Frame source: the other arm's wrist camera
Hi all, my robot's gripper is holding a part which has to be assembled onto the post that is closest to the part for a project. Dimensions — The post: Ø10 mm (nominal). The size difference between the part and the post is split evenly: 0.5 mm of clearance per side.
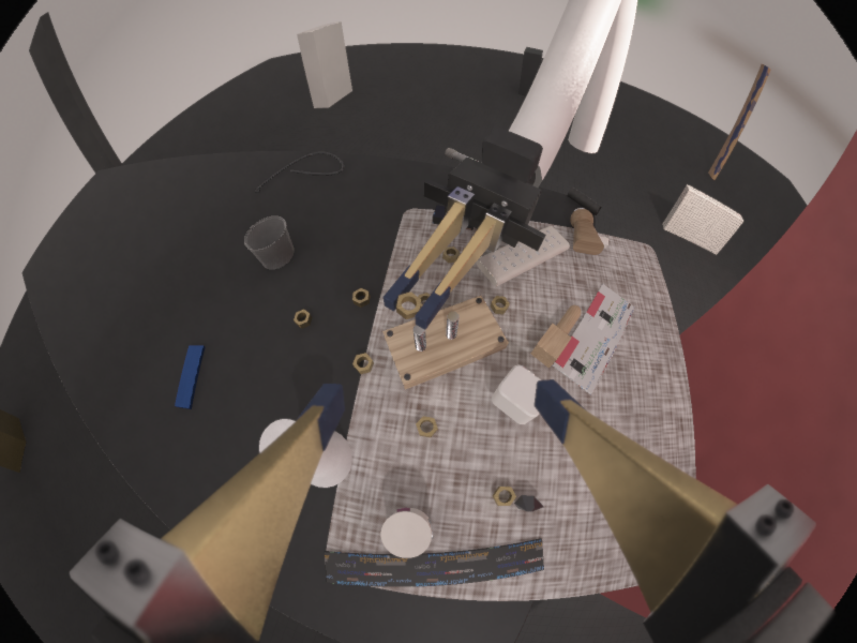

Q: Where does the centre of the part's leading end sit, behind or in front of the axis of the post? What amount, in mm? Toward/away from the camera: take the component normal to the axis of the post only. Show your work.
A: Leading end at (408, 308), post at (419, 329)
Gap along the axis ≈ 25.5 mm
Pushed straight on, it lands at (410, 325)
Its miss has a component of 5.0 px away from the viewer
Scale that way ≈ 1.12 px/mm
Offset = 5.0 / 1.12 = 4.5 mm
Answer: Behind, 4.5 mm

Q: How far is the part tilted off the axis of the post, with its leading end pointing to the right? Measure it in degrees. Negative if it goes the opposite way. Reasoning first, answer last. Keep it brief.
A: Leading end at (408, 308)
10 mm back along its center line: (409, 302)
If it were straight, that would be at (407, 301)
The difference has a component of 1.9 px to the right
At about 1.44 px/mm, that's 1.9 / 1.44 = 1.3 mm
Its rear end leans asin(1.3 / 10) = 7° that way, so its leading end points to the left
Answer: -7

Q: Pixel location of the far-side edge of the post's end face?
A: (418, 323)

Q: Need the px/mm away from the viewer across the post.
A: 1.1

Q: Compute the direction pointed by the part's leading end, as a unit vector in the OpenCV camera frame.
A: [-0.12, 0.41, 0.91]

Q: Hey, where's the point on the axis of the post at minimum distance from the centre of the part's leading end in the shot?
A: (417, 312)
